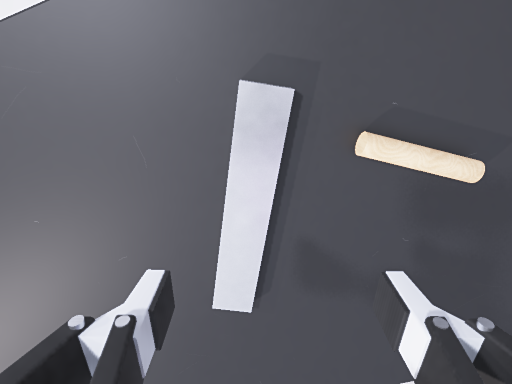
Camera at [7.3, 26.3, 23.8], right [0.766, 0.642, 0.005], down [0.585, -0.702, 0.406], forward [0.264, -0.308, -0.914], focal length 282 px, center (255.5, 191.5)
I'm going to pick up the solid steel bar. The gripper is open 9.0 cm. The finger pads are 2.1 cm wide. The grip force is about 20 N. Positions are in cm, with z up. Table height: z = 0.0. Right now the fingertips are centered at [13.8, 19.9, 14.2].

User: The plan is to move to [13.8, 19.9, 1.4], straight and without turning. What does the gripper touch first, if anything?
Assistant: Nothing

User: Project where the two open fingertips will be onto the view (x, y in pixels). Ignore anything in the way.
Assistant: [212, 181] and [317, 182]

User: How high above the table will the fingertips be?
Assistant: 1.4 cm

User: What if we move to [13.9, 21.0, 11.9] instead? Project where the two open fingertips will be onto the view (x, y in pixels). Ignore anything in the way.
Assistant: [197, 244] and [375, 246]

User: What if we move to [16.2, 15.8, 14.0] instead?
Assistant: [168, 358] and [343, 358]

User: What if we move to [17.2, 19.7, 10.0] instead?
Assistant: [235, 268] and [382, 269]

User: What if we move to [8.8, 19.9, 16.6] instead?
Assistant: [16, 265] and [302, 267]
